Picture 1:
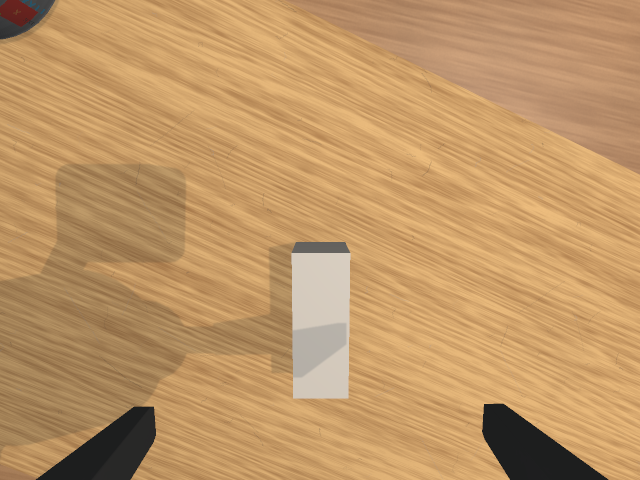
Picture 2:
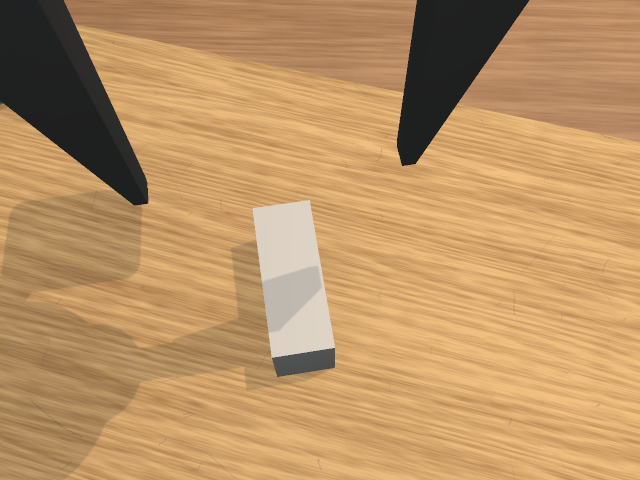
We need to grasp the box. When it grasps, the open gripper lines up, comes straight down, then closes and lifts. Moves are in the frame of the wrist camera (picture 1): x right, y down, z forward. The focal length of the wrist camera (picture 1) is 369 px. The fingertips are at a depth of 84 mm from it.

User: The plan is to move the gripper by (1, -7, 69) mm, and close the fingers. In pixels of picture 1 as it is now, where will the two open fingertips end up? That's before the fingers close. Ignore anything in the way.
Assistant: (231, 321) and (410, 320)

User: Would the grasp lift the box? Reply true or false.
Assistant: true

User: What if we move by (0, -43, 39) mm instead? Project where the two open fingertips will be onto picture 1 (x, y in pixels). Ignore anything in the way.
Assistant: (207, 234) and (431, 233)

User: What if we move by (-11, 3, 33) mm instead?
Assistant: (166, 379) and (401, 377)
